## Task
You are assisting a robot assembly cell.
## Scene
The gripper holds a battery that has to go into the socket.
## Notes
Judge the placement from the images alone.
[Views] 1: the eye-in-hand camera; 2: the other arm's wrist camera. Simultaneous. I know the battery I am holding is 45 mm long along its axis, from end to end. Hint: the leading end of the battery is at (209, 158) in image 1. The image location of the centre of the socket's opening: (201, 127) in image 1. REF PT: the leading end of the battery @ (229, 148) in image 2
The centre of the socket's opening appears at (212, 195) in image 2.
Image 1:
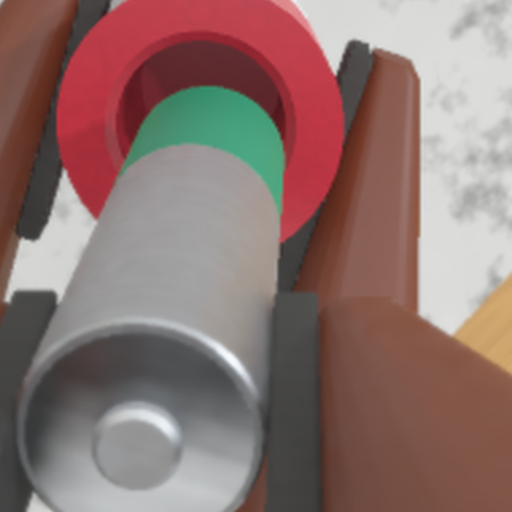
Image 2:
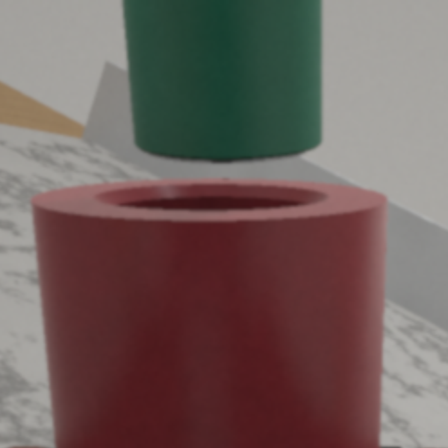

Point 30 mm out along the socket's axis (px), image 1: (181, 217)
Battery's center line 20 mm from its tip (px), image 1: (186, 250)
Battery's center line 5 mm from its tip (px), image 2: (225, 53)
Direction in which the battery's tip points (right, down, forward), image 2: [0.00, 0.90, 0.43]
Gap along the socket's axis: 2.8 mm
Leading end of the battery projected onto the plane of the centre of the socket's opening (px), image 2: (230, 198)
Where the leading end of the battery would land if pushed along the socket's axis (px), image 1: (210, 152)

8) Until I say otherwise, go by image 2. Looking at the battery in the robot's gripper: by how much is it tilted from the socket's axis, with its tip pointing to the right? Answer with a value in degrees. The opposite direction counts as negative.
1

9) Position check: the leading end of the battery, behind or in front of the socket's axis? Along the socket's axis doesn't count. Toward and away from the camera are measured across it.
In front

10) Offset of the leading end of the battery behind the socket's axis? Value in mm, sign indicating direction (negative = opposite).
-1.6

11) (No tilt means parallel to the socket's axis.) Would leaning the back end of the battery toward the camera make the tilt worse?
Yes

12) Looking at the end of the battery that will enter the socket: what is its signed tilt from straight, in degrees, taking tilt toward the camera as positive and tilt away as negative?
-5°

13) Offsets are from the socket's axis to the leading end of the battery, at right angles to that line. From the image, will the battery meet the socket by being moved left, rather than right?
Yes

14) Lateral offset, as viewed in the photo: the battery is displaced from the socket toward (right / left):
Right

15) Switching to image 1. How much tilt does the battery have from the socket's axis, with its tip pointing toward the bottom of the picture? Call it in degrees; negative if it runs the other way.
-5

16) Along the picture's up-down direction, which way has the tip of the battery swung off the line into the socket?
Upward
